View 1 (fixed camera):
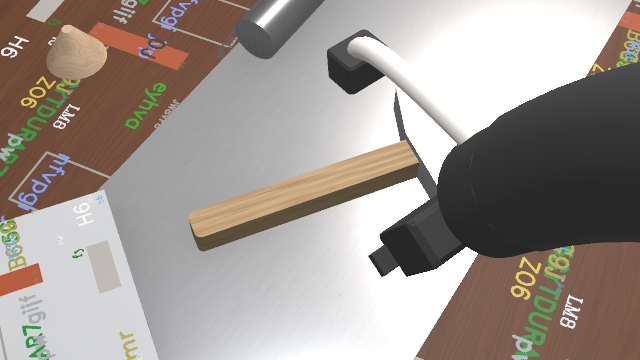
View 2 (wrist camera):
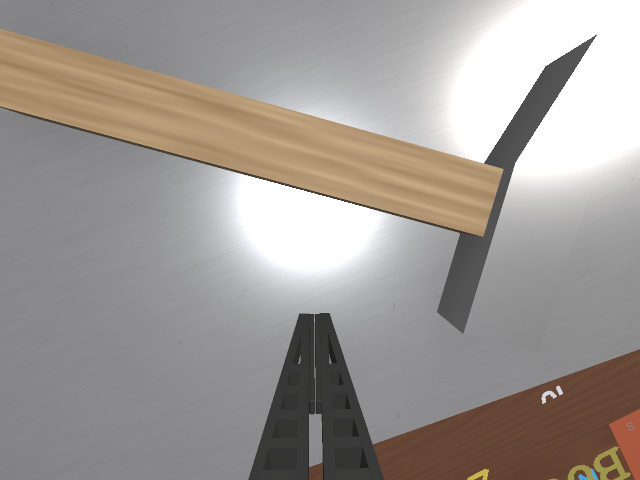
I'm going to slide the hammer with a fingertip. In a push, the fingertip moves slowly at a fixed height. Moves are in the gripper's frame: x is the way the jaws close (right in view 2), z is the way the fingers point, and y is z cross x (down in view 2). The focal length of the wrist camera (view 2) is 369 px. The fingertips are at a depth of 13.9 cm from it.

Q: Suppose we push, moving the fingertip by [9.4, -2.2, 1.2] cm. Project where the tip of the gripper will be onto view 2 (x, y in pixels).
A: [565, 252]

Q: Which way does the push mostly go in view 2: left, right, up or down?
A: right

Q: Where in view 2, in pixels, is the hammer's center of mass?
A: [488, 214]

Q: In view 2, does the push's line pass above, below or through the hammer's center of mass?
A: Below it

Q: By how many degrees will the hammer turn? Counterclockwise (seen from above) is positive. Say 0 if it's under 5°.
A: 50
